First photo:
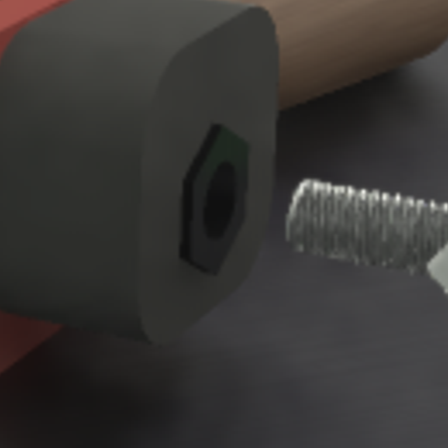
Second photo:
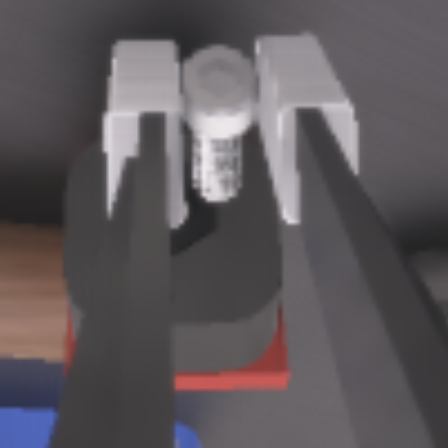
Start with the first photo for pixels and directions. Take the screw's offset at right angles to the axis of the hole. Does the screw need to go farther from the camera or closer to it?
Farther from the camera, by 8.2 mm.
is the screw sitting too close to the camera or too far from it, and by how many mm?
too close to the camera, 8.2 mm
